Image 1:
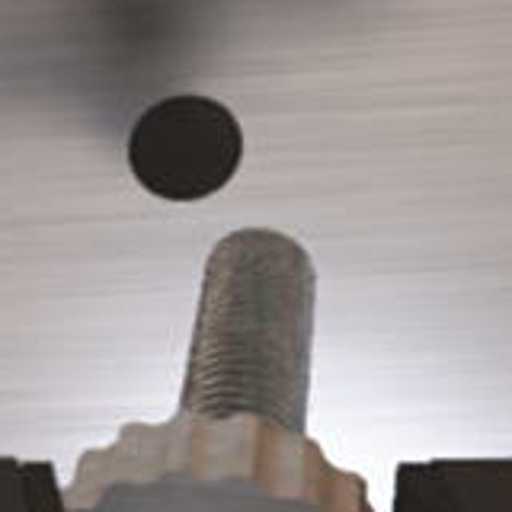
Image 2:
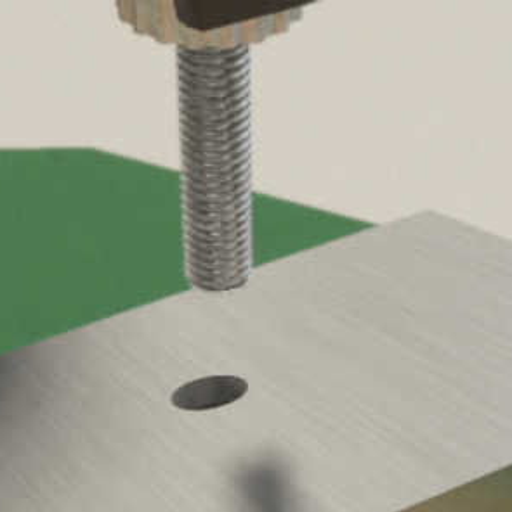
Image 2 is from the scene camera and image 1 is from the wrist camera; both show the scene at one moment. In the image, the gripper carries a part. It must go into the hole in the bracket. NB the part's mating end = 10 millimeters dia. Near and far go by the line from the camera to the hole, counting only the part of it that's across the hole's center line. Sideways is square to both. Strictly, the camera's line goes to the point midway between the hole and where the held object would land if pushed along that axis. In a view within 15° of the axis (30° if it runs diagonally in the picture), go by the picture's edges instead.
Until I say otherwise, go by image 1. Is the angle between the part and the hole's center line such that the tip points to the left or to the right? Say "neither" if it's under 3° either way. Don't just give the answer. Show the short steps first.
Tip at (260, 273)
30 mm back along its center line: (236, 458)
If it were straight, that would be at (366, 455)
The difference has a component of 114.4 px to the left
At about 13.5 px/mm, that's 114.4 / 13.5 = 8.5 mm
Its tail end leans asin(8.5 / 30) = 16° that way, so its tip points to the right
So: right

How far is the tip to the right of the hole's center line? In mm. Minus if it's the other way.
+0.2

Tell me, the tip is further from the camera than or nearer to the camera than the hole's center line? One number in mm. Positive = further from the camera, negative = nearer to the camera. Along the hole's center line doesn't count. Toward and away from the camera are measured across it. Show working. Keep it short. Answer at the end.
Image 1: tip at (260, 273), hole at (185, 148)
Image 2: tip at (218, 276), hole at (209, 392)
Let g be the gap along the axis, d the offset away from image 1's camera, and s the offset to the right in image 1
s ≈ 0.2 mm
In image 1 it looks 13.0 mm out along the axis: 0.43 g + 0.9 d = 13.0
In image 2 it looks 16.1 mm out along the axis: 0.91 g + 0.31 d + 0.28 s = 16.1
Solving: g = 15.2 mm, d = 7.2 mm
So: +7.2

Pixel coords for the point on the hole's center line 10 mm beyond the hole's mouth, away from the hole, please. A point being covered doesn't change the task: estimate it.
(209, 189)

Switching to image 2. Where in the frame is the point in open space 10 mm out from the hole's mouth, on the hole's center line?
(196, 329)

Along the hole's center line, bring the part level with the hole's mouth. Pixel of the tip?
(237, 371)

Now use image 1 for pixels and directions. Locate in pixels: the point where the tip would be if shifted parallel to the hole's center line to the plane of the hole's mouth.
(220, 205)
